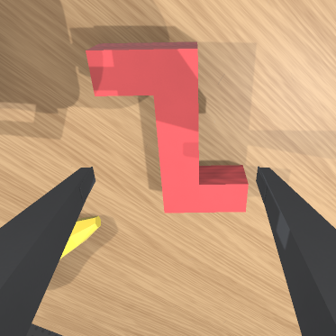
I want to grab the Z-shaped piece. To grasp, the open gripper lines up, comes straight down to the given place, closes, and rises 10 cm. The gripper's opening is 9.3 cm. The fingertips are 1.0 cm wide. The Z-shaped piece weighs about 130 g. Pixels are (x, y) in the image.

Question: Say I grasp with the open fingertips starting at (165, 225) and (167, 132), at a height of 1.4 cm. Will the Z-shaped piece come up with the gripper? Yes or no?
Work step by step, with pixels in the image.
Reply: Way in: a finger hits the Z-shaped piece at (159, 138).
Answer: No
